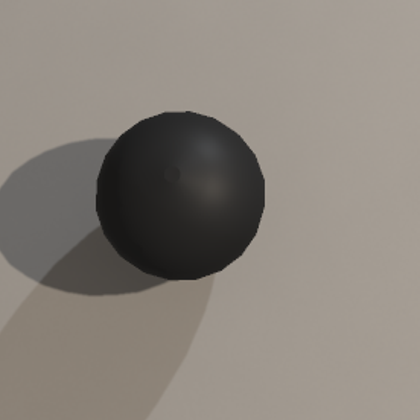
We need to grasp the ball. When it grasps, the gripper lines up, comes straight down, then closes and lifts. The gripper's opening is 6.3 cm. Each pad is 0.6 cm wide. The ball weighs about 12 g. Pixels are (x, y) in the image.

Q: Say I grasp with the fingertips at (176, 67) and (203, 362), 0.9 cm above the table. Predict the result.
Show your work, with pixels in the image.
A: Way in: clear.
The fingers overlap it by 2.5 cm from their tips.
Width at the pads: 3.3 cm
Once gripped, the pads press on it head-on.
Weight: about 12 g
Center of mass: (180, 195), 0.1 cm horizontally from the middle of where it's gripped
The pads can hold that.
Answer: It's held firmly, and lifts cleanly.
